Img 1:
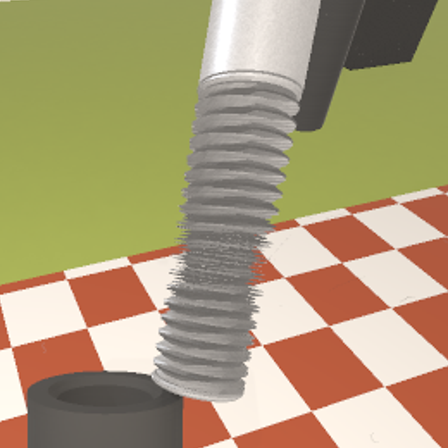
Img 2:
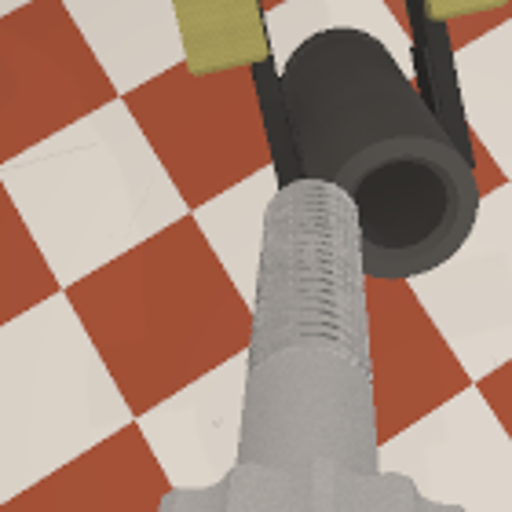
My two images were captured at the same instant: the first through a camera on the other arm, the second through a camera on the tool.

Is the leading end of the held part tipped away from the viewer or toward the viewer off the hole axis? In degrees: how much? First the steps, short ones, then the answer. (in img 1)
If it were straight, the held part would be seen about 75° from end-on
It's seen about 74° from end-on
Its back end leans 75 - 74 = 1° toward the viewer, so its leading end points away from the viewer
So: 1° away

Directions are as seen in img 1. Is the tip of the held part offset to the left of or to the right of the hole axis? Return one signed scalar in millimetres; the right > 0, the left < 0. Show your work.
Leading end at [196, 386], hole at [105, 388]
Gap along the axis ≈ 1.2 mm
Pushed straight in, it lands at [195, 393]
Its miss has a component of 90.9 px to the right
Scale that way ≈ 5.85 px/mm
Offset = 90.9 / 5.85 = 15.5 mm
So: 15.5

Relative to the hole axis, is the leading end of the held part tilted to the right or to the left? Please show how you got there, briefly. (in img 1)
Leading end at [196, 386]
50 mm back along its center line: [252, 74]
If it were straight, that would be at [202, 76]
The difference has a component of 48.4 px to the right
At about 6.57 px/mm, that's 48.4 / 6.57 = 7.4 mm
Its back end leans asin(7.4 / 50) = 9° that way, so its leading end points to the left
So: Left

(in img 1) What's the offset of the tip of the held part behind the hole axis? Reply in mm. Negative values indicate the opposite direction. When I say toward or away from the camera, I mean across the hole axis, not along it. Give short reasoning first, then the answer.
Img 1: leading end at [196, 386], hole at [105, 388]
Img 2: leading end at [311, 220], hole at [401, 210]
Let g be the gap along the axis, d the offset away from img 1's camera, and s the offset to the right in img 1
s ≈ 15.5 mm
In img 1 it looks 0.4 mm out along the axis: 0.96 g + 0.27 d - 0.03 s = 0.4
In img 2 it looks -5.1 mm out along the axis: 0.51 g + 0.81 d - 0.3 s = -5.1
Solving: g = 1.3 mm, d = -1.4 mm
So: -1.4
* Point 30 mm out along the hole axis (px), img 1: [105, 214]
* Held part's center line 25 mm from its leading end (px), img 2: [310, 301]
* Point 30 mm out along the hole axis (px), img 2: [450, 307]
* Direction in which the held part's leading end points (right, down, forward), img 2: [-0.01, -0.39, 0.92]
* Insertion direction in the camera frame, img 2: [-0.16, -0.40, 0.90]
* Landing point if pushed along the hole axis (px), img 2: [310, 216]

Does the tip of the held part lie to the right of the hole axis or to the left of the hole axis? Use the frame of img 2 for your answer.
Left

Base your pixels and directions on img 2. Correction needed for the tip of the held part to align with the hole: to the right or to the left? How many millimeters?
14.6 mm right
